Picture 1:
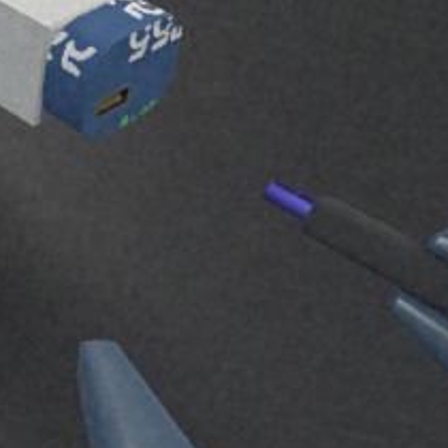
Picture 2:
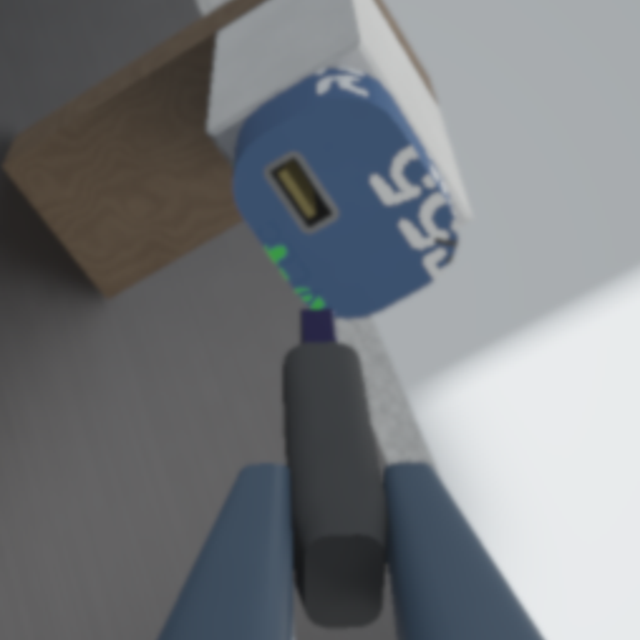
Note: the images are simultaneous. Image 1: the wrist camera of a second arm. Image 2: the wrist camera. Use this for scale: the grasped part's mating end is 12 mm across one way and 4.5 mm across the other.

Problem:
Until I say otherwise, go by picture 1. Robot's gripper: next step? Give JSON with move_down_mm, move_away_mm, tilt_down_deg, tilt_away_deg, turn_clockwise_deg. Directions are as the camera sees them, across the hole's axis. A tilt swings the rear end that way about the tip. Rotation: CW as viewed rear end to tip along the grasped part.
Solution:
{"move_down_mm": 0.9, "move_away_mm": -0.2, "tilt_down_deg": 1, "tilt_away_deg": 2, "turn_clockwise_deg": -32}
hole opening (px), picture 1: x=113, y=101
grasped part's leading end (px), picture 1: x=275, y=191
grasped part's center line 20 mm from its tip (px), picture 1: x=346, y=230
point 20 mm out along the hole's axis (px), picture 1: x=170, y=135
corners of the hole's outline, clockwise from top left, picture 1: x=99, y=101, x=129, y=85, x=126, y=101, x=96, y=117
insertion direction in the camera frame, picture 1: [-0.68, -0.51, 0.52]
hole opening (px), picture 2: x=301, y=193
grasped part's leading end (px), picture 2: x=316, y=346
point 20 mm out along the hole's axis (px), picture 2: x=304, y=244
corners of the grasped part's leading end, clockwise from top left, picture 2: x=299, y=307, x=333, y=307, x=332, y=384, x=300, y=385
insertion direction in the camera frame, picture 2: [-0.01, -0.48, 0.88]
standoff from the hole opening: 52 mm
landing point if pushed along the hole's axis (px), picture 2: x=306, y=194
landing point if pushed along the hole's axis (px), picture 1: x=115, y=98
